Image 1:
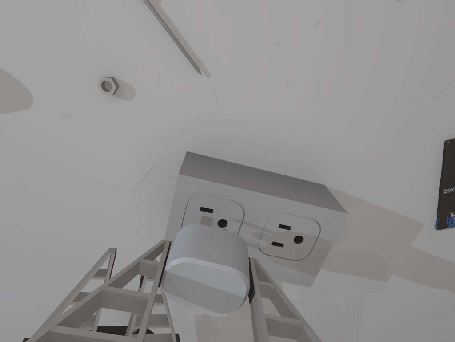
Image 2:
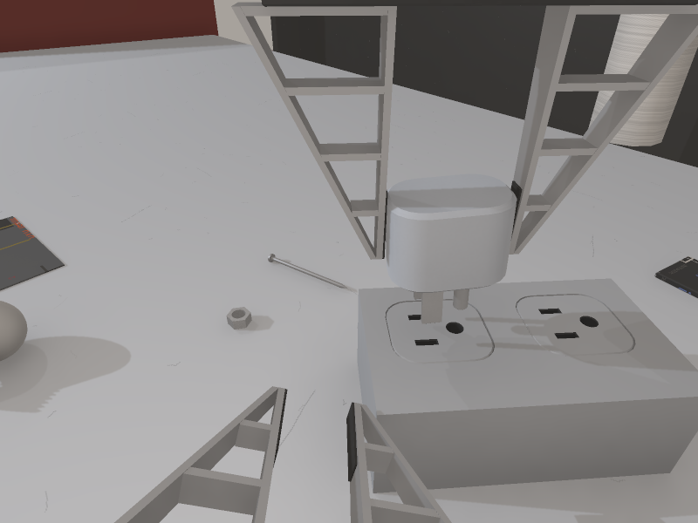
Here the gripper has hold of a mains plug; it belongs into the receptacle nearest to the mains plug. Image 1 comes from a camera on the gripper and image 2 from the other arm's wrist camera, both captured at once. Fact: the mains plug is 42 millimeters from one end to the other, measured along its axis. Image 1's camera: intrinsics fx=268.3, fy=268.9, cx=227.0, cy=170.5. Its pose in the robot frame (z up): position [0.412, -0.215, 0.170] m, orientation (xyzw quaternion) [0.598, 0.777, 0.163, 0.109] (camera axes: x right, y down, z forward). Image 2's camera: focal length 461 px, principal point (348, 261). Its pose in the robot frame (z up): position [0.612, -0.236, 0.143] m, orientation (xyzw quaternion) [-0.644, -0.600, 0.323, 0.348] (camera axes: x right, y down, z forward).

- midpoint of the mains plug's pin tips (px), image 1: (213, 229)
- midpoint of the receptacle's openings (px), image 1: (212, 221)
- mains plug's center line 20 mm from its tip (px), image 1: (210, 253)
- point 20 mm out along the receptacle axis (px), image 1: (211, 243)
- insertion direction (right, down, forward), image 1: [-0.03, -0.38, 0.92]
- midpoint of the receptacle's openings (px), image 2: (437, 328)
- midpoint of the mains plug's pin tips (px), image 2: (442, 308)
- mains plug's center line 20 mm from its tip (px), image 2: (445, 257)
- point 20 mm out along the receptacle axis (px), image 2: (444, 280)
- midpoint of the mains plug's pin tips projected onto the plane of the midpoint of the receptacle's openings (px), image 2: (439, 327)
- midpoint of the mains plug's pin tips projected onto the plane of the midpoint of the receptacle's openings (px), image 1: (214, 221)

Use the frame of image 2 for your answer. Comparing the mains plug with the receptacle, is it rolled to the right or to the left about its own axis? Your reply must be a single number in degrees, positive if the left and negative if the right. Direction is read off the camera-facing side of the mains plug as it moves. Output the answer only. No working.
0

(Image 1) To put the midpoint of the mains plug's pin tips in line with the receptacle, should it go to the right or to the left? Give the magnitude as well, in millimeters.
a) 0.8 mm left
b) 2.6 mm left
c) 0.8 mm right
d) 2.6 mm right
a
